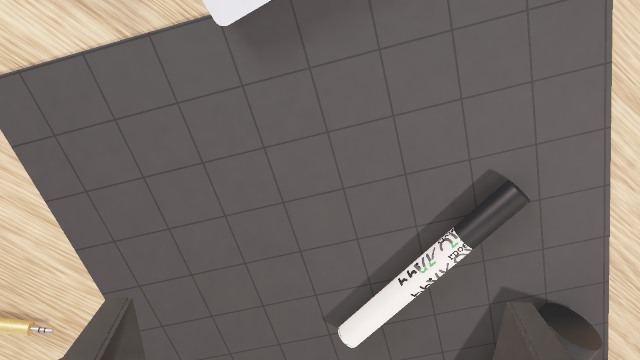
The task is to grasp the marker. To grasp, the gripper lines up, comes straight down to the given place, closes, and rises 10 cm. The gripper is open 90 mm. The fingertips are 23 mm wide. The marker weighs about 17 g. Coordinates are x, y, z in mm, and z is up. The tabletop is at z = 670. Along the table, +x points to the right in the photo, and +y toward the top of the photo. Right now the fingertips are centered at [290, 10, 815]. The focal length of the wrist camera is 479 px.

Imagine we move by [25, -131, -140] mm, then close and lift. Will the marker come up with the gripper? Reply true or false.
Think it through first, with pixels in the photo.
Open fingertips: [289, 319] and [430, 321]
Their height above the table: 5 mm
Way in: clear.
The fingers overlap it by 11 mm from their tips.
Width at the pads: 33 mm
Once gripped, the pads press on it head-on.
Weight: about 17 g
Center of mass: [426, 269], 56 mm horizontally from the middle of where it's gripped
The pads can hold that.
Answer: true

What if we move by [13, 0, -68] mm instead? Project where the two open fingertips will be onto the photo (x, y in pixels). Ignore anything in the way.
[236, 198] and [474, 201]

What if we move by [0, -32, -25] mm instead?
[183, 347] and [456, 351]

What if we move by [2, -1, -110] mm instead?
[227, 154] and [425, 156]

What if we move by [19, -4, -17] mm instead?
[229, 299] and [543, 303]

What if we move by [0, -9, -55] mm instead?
[196, 238] and [444, 241]
